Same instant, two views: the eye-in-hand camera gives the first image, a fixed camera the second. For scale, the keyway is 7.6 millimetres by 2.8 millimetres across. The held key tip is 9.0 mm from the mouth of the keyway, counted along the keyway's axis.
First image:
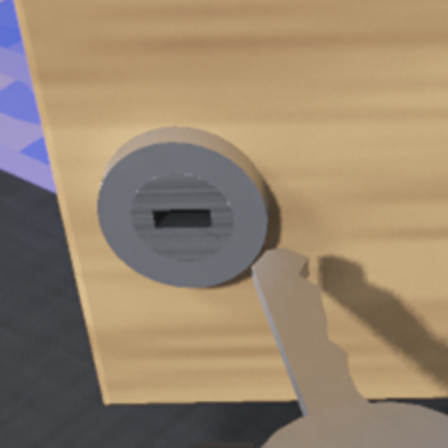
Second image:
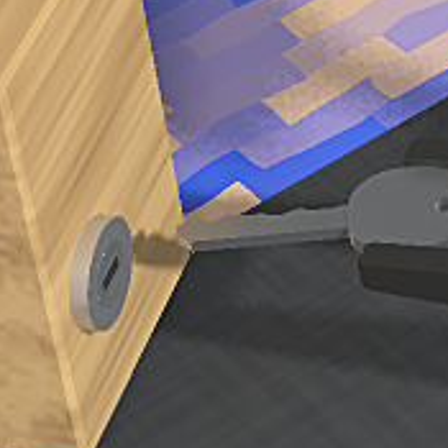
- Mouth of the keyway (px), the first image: (182, 218)
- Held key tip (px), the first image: (276, 257)
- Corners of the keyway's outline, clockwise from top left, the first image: (151, 209), (210, 208), (212, 227), (155, 228)
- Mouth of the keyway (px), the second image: (110, 274)
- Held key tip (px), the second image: (177, 235)
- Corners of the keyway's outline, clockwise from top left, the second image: (116, 255), (118, 265), (104, 293), (102, 282)
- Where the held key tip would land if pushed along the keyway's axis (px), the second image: (134, 229)
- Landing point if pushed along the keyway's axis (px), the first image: (280, 218)
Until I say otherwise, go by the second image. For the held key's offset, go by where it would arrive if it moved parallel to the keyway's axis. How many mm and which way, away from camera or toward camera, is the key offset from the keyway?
9.2 mm away from the camera.
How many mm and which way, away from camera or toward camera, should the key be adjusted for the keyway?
9.2 mm toward the camera.
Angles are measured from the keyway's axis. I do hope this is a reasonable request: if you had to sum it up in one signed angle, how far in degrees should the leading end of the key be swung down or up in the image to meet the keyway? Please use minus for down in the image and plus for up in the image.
+12°
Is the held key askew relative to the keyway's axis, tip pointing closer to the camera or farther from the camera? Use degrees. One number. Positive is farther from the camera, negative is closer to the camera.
-10
